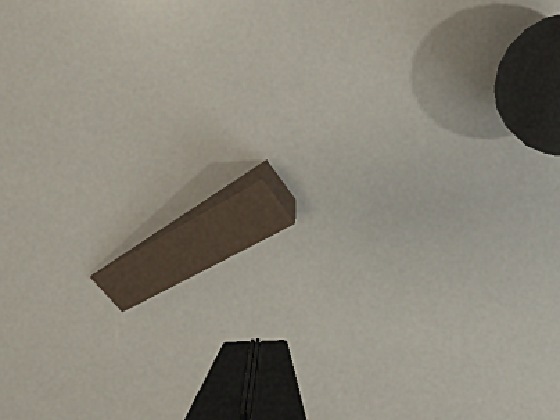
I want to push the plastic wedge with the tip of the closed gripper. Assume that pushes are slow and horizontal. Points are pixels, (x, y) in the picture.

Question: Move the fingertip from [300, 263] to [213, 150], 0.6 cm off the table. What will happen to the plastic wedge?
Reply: It slides, and turns counterclockwise by about 45° (seen from above).
